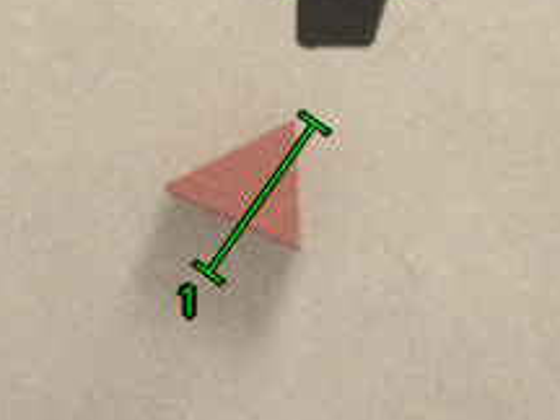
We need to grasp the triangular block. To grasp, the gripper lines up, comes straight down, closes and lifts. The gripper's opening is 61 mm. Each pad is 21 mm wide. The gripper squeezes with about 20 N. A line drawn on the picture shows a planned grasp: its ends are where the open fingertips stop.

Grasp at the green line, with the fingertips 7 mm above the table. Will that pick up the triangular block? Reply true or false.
true
